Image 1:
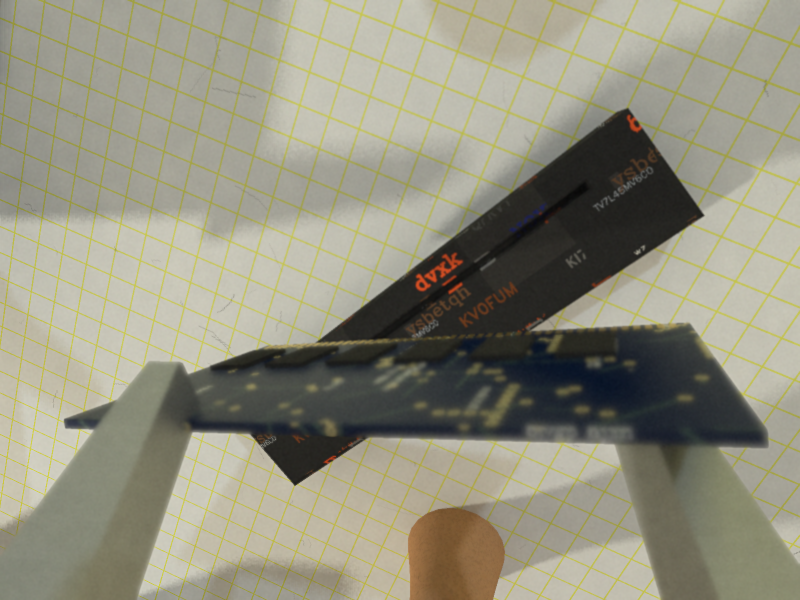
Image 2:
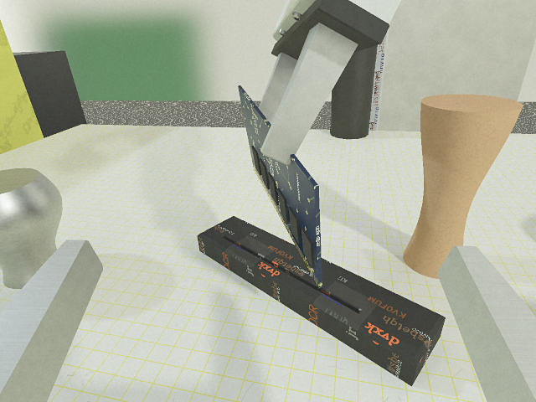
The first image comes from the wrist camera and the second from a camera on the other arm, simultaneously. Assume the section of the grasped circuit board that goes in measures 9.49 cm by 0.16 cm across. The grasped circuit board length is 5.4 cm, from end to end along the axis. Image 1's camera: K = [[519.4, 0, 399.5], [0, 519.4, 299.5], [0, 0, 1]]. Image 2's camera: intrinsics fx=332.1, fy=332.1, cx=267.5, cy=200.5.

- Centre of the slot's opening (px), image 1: (436, 296)
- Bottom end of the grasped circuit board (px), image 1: (444, 339)
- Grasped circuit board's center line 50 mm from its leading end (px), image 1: (331, 418)
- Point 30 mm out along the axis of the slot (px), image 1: (420, 331)
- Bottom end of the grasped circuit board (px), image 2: (281, 216)
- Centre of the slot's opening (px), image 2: (280, 267)
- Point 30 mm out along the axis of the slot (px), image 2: (279, 220)
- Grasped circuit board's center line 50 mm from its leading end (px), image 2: (269, 131)
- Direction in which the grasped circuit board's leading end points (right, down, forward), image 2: [0.13, 0.75, 0.65]
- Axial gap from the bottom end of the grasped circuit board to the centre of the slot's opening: 29.2 mm
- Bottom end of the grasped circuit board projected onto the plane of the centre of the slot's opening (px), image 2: (282, 261)
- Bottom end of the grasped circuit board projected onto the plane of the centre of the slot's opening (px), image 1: (455, 303)
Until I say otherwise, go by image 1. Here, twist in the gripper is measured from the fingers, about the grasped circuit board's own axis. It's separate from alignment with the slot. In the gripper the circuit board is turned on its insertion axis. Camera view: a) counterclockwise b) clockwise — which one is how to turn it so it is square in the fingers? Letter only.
b
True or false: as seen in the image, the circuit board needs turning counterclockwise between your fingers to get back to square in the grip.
False
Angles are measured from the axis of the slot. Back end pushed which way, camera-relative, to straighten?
Away from the camera.
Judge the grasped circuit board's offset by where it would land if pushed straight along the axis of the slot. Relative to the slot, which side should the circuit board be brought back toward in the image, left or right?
Left
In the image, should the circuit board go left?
Yes
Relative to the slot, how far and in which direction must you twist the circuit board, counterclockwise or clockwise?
Twist it 29° counterclockwise.
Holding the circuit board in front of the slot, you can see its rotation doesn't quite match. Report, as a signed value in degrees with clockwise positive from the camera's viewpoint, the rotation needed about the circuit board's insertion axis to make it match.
-29 degrees
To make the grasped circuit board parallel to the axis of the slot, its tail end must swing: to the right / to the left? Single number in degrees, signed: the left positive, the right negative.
-13
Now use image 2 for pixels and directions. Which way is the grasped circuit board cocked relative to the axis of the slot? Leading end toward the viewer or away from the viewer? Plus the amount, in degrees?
Away, 13°
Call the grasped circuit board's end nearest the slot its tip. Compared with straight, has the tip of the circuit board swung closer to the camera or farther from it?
farther
